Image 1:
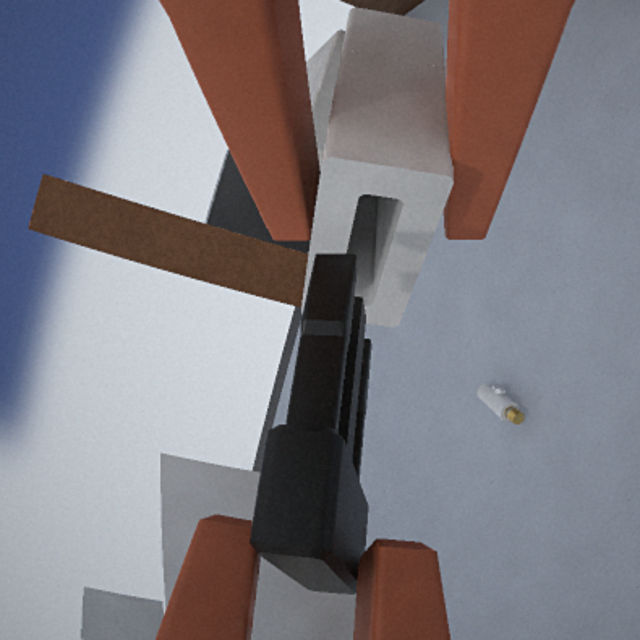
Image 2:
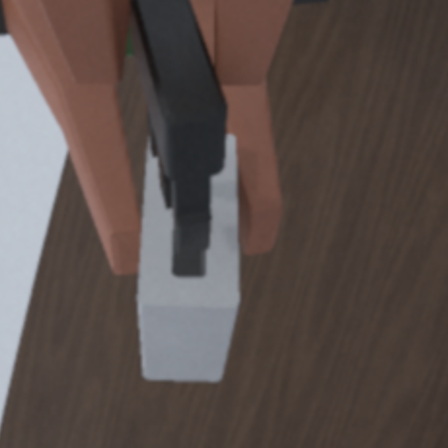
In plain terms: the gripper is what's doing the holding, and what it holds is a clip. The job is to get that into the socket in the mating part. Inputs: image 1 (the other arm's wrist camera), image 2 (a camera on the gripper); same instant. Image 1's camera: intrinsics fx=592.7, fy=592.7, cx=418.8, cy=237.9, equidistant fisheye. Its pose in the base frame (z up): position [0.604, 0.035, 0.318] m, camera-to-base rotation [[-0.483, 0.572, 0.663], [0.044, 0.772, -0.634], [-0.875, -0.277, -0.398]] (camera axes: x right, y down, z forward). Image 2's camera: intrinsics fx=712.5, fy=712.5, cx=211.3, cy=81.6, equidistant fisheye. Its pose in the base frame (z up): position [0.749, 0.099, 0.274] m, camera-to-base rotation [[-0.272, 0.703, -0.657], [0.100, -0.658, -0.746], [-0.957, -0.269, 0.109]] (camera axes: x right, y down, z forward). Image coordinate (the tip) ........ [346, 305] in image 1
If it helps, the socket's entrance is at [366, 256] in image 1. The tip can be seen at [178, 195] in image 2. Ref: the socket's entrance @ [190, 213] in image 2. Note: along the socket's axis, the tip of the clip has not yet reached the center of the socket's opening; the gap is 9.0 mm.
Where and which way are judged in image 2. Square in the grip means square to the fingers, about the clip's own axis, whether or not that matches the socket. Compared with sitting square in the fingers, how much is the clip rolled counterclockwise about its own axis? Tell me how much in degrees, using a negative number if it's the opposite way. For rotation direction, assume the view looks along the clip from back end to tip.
+15
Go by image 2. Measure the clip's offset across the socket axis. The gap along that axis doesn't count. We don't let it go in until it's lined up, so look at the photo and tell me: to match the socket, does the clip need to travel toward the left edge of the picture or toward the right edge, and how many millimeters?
Toward the right edge, 2.5 mm
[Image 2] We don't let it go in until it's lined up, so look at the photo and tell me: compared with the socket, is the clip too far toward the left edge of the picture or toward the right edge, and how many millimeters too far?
Toward the left edge, 2.5 mm
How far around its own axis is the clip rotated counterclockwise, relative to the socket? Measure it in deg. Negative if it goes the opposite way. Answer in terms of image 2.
+15
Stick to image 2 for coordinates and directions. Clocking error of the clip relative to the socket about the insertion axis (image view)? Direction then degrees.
CCW 15 deg
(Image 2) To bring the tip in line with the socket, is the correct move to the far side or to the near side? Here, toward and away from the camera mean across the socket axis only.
Far side
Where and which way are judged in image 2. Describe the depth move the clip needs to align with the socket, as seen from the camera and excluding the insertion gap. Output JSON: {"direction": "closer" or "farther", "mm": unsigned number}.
{"direction": "farther", "mm": 1.8}
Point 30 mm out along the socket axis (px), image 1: [357, 425]
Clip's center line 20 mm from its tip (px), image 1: [331, 420]
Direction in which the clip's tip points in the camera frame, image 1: [0.04, -0.75, 0.66]
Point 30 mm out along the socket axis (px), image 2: [196, 120]
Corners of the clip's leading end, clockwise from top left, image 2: [149, 147], [179, 141], [210, 249], [177, 256]
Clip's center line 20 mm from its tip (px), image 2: [175, 130]
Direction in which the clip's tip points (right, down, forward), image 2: [-0.01, 0.67, 0.74]
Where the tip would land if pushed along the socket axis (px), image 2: [177, 220]
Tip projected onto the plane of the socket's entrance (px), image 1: [349, 260]
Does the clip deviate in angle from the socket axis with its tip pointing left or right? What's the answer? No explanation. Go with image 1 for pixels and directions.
Right
